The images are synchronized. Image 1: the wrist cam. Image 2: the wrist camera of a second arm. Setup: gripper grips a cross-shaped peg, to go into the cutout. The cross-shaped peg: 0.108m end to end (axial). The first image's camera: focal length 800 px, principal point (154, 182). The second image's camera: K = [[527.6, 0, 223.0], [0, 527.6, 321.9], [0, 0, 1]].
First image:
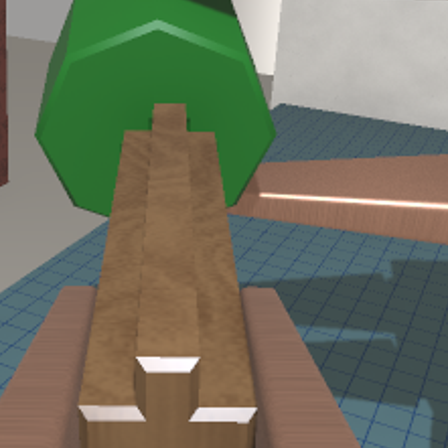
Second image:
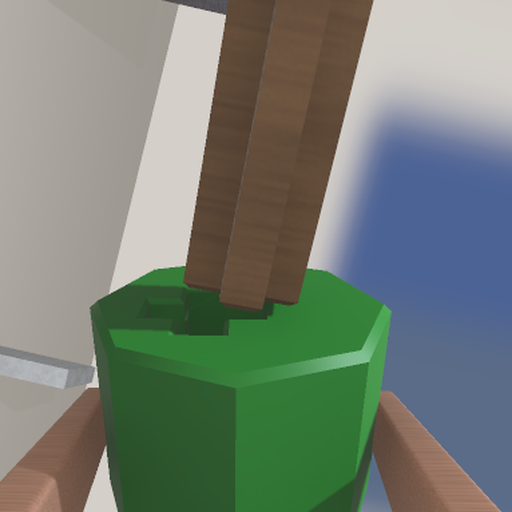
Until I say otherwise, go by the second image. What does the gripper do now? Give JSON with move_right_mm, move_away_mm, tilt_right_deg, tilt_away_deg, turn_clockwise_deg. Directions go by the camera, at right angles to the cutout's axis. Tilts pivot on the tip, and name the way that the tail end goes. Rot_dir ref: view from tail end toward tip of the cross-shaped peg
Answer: {"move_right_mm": -7.0, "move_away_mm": 0.3, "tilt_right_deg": -11, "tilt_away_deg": -2, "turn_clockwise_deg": 1}
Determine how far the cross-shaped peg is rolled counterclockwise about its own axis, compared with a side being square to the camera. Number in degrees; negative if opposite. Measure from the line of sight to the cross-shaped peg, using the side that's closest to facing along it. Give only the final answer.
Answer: 4
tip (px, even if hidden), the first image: (169, 144)
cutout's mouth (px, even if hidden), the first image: (168, 161)
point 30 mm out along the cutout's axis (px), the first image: (174, 230)
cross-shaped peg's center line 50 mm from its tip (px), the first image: (168, 231)
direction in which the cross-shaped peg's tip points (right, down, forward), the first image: [0.02, -0.38, 0.93]
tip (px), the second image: (239, 292)
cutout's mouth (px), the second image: (203, 308)
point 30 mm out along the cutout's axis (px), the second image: (200, 148)
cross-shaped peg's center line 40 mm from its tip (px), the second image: (285, 67)
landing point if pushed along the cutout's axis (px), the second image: (239, 308)
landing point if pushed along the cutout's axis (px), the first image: (168, 137)
